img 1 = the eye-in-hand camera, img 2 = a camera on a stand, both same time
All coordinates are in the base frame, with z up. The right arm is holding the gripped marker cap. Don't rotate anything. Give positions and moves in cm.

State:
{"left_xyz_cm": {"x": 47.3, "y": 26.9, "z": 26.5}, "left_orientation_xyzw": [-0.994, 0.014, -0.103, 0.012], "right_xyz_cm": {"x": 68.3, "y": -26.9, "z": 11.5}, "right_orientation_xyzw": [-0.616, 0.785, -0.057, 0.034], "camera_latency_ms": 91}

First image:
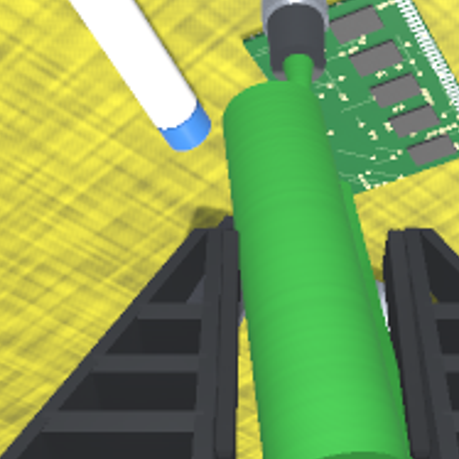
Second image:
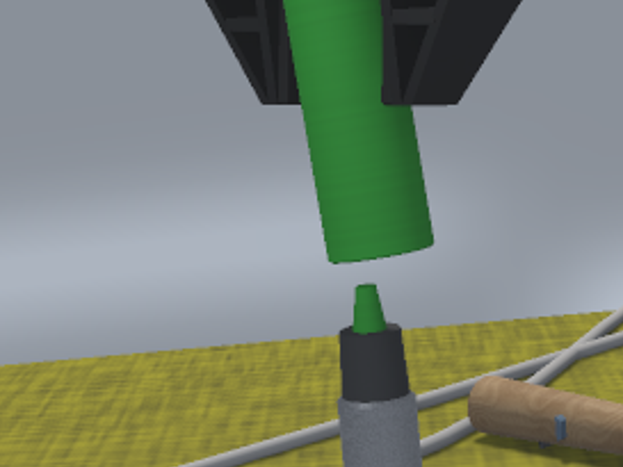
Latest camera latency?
91 ms
